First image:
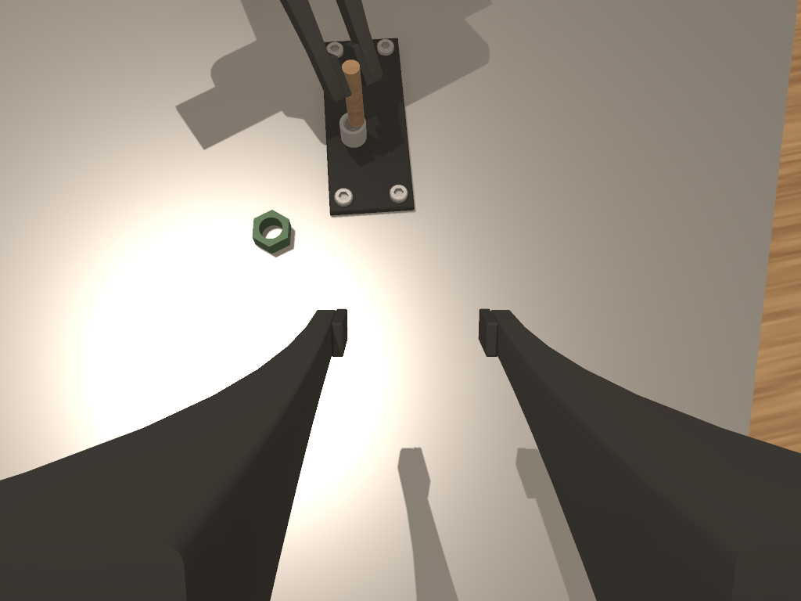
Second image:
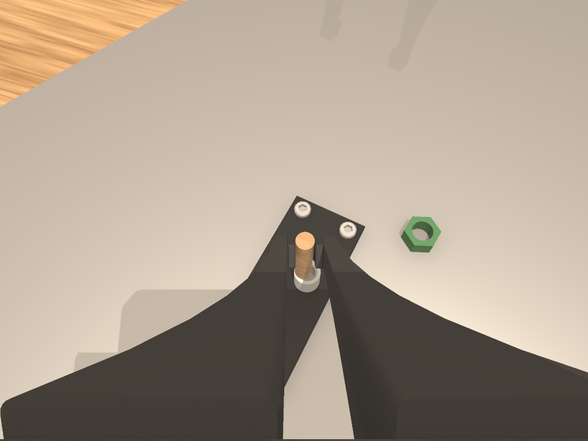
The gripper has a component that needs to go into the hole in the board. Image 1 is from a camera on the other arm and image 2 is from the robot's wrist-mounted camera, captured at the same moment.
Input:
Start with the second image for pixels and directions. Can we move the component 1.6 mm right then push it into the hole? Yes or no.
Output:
No. Tilt the component's tail end 2.2° away from the camera, pivoting on its tip. Then make that move, and slide it straight in.
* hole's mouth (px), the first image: (352, 122)
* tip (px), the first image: (356, 120)
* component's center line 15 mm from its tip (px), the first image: (353, 95)
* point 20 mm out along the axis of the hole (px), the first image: (350, 89)
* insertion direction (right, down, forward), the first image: [-0.01, 0.34, 0.94]
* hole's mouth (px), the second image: (307, 271)
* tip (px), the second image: (303, 271)
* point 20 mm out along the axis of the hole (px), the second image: (309, 250)
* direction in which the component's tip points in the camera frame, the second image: [0.00, 0.40, 0.91]
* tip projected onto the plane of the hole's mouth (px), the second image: (303, 271)
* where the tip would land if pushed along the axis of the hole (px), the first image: (356, 121)
